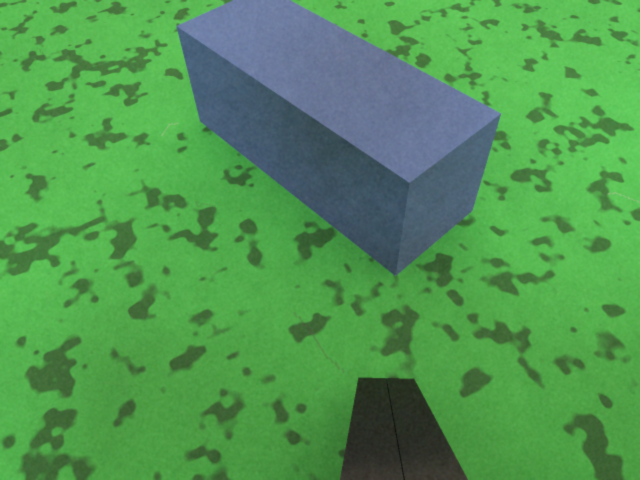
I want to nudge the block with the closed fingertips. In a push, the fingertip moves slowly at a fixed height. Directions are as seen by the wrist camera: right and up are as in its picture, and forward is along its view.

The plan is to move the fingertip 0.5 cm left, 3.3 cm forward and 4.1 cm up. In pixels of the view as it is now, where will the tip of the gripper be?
(354, 210)

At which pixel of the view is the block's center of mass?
(323, 118)

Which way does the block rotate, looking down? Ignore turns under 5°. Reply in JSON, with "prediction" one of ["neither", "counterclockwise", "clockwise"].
{"prediction": "counterclockwise"}

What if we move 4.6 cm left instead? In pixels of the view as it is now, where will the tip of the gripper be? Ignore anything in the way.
(171, 389)
